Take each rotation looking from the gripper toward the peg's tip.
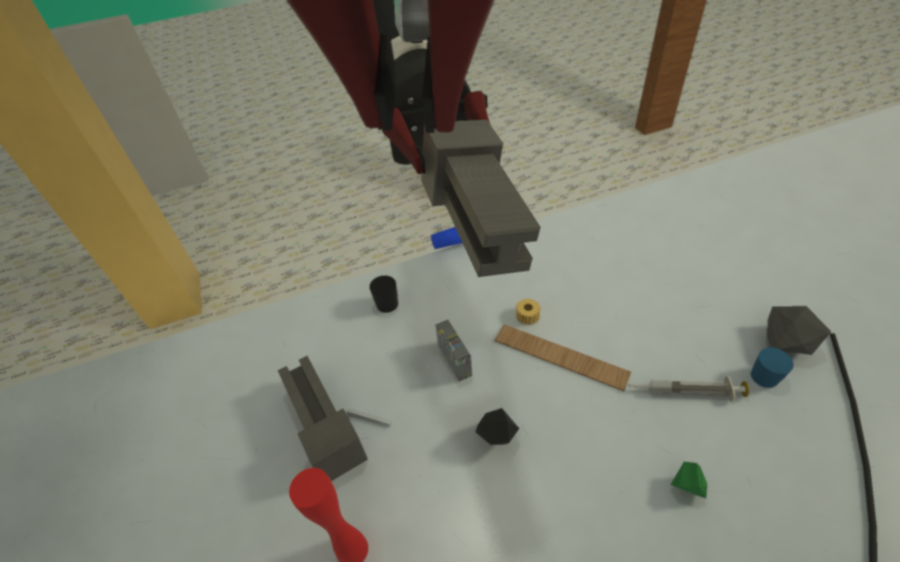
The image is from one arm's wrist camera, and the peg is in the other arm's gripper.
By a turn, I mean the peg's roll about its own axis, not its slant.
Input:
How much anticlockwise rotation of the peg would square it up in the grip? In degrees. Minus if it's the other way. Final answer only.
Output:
-9.6
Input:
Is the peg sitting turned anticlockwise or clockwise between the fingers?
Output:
anticlockwise
